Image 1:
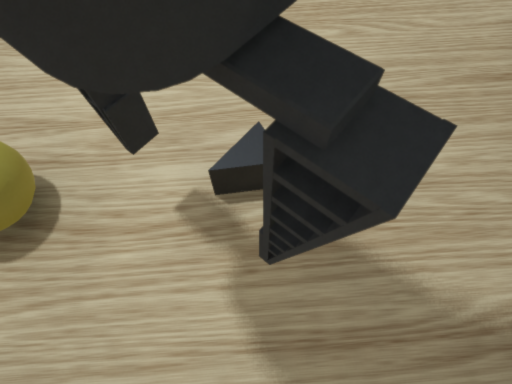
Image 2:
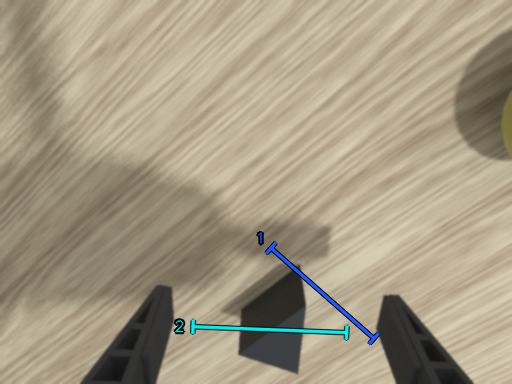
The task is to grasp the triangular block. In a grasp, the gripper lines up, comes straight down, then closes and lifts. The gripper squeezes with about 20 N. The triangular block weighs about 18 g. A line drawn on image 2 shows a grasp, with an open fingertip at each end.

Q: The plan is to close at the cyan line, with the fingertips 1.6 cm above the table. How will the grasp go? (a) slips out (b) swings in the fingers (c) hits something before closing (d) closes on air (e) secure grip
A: e
